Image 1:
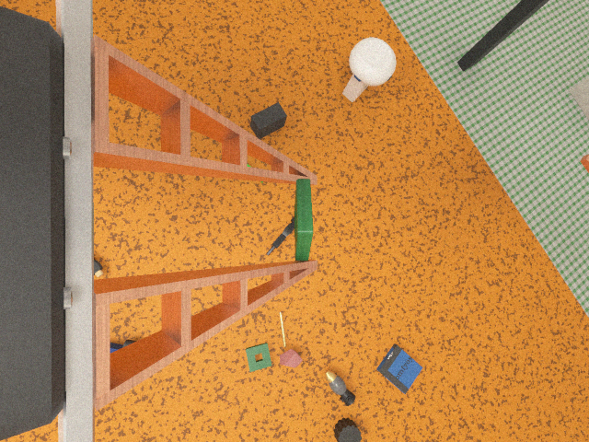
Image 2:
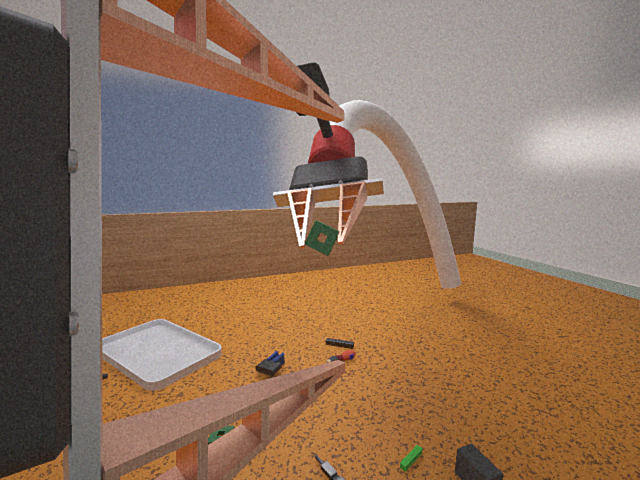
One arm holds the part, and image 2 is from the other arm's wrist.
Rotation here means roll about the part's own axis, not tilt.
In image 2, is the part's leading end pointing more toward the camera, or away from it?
toward
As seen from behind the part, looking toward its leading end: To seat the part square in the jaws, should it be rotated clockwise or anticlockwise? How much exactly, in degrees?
clockwise, 32°
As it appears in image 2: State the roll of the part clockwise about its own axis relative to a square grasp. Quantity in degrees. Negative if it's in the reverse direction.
32
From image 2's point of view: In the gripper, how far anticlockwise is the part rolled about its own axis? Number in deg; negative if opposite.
-32
